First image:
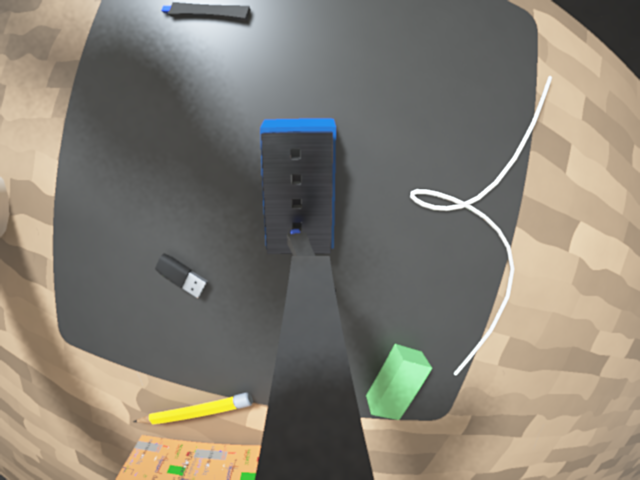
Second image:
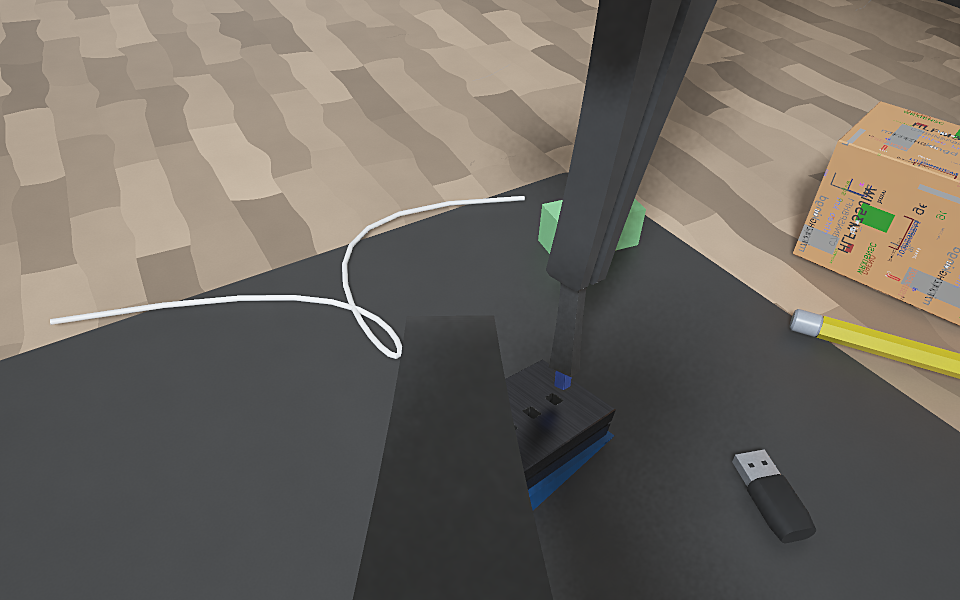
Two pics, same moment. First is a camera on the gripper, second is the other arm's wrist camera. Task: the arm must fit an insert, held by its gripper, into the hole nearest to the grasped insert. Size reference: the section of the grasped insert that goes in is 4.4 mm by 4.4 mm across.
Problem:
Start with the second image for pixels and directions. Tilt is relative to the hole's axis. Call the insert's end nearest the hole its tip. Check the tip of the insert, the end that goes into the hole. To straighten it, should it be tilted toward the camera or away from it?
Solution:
Away from it
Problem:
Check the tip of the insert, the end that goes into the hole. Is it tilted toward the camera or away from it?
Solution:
Toward the camera
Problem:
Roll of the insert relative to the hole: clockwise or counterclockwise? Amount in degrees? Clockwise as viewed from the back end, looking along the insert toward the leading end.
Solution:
Hard to tell from this view: probably between 13 degrees clockwise and 17 degrees counterclockwise. A closer look or another angle would help.
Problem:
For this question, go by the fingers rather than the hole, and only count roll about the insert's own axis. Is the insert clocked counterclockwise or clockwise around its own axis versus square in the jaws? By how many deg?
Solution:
Hard to tell from this view: probably between 24 degrees clockwise and 6 degrees counterclockwise. A closer look or another angle would help.
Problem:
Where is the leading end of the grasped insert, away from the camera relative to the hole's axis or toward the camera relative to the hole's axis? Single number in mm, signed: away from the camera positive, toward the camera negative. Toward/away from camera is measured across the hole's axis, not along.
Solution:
0.6
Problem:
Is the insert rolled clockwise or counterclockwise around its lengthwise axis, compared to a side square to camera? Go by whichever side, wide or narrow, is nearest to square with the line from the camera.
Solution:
Clockwise
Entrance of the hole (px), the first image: [296, 227]
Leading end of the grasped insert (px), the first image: [294, 233]
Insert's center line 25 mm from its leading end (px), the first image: [303, 253]
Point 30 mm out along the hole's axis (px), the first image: [294, 250]
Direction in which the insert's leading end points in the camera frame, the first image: [-0.22, -0.38, 0.90]
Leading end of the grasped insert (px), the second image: [562, 386]
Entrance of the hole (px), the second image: [554, 399]
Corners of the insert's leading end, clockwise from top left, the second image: [553, 385], [561, 381], [570, 386], [563, 390]
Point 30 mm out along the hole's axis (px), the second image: [575, 332]
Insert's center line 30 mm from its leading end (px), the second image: [570, 310]
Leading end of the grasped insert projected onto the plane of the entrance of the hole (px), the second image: [558, 399]
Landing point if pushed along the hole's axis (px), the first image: [295, 229]
